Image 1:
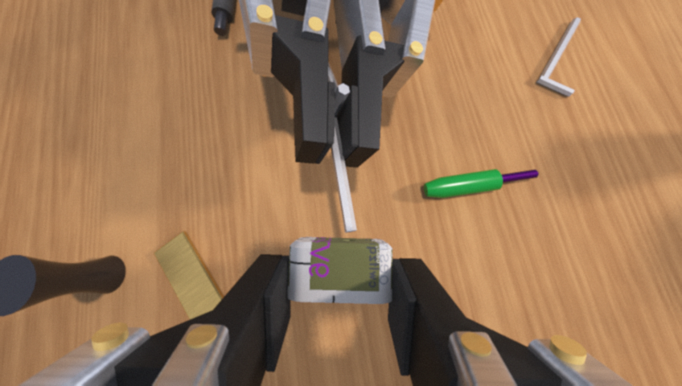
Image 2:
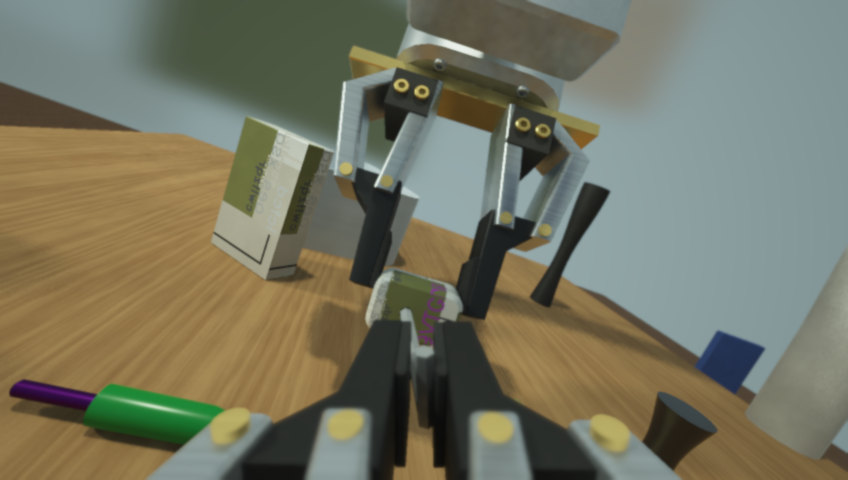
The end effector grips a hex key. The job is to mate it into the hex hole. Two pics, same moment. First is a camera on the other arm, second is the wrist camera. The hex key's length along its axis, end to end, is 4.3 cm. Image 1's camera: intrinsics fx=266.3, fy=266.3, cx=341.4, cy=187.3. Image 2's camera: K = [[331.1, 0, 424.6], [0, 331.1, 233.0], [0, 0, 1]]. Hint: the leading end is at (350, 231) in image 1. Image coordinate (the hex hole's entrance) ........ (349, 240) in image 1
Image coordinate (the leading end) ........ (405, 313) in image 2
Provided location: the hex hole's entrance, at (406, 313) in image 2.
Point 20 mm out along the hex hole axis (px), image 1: (351, 177)
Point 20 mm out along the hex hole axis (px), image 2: (402, 337)
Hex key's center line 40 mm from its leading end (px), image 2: (425, 408)
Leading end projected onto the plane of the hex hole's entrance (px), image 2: (405, 310)
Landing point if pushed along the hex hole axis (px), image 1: (350, 240)
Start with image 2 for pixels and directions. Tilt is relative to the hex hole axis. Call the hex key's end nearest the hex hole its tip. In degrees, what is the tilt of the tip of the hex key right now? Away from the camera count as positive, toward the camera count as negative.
-10°
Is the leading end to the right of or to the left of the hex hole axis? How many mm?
0 mm
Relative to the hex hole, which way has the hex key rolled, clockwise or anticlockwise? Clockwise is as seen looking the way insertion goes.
Anticlockwise
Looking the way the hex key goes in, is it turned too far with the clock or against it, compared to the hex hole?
Against it
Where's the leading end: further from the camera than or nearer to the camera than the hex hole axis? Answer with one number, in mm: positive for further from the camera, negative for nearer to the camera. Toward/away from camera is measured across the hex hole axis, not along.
-1
